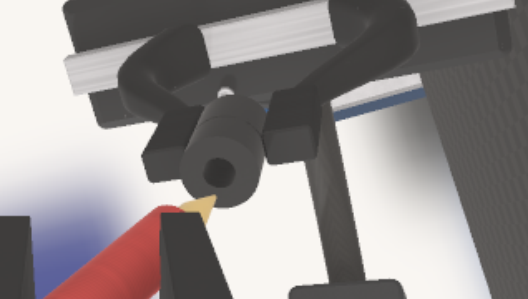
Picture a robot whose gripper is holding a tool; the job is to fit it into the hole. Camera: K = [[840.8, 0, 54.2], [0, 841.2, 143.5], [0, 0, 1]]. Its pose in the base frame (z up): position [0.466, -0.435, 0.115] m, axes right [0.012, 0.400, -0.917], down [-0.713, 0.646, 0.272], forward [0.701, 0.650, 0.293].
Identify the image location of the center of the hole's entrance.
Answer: (219, 173)
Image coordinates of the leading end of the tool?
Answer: (214, 197)
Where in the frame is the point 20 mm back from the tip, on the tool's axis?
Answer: (158, 246)
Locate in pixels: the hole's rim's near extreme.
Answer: (223, 159)
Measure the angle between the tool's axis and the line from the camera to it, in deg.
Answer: 37°
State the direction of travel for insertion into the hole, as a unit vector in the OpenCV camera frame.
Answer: [0.32, -0.40, 0.86]
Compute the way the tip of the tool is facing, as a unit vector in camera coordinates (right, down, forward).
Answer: [0.59, -0.35, 0.72]
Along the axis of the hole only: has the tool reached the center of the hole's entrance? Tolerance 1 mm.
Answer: no
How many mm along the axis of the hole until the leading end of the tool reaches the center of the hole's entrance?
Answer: 12 mm
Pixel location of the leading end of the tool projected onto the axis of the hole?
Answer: (208, 202)
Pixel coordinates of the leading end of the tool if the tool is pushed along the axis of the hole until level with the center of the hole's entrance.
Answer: (224, 168)
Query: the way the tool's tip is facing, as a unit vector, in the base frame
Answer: [0.77, 0.48, -0.43]
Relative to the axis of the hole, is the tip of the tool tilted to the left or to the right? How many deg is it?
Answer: right, 17°
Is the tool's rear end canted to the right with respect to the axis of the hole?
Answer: no
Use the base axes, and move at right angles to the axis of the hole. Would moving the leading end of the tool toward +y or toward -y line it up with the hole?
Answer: +y
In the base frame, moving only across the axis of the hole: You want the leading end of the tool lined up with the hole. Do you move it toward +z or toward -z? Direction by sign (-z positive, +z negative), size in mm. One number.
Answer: -1
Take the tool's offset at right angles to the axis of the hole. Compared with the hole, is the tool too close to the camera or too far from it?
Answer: Too close
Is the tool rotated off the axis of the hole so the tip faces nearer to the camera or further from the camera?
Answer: nearer
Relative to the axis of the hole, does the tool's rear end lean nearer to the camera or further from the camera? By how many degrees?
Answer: further, 5°
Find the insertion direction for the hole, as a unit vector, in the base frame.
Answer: [0.89, 0.43, -0.15]
